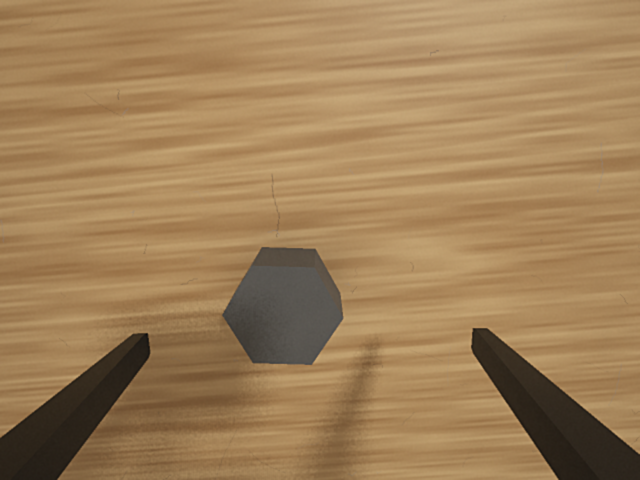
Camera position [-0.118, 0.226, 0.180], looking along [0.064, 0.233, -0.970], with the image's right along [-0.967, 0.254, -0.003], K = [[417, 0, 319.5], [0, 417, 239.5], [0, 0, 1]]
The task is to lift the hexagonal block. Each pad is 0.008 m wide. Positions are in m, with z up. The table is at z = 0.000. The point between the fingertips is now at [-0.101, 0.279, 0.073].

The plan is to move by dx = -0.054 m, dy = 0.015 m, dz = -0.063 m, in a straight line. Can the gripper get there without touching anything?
No

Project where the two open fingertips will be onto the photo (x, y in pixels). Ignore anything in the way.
[339, 274] and [551, 270]
